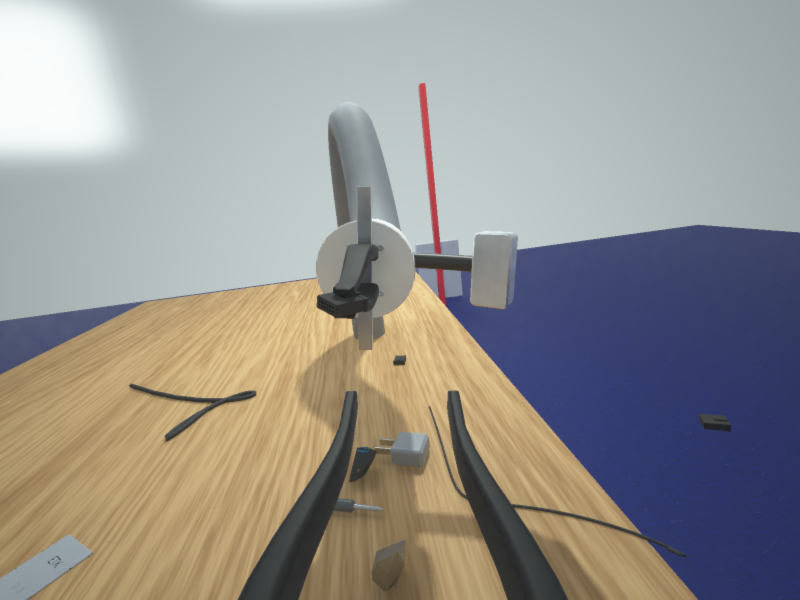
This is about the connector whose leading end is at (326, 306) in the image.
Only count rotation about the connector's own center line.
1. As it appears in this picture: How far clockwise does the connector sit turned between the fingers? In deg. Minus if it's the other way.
9.2
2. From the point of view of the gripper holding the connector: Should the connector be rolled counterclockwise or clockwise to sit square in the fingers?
Clockwise
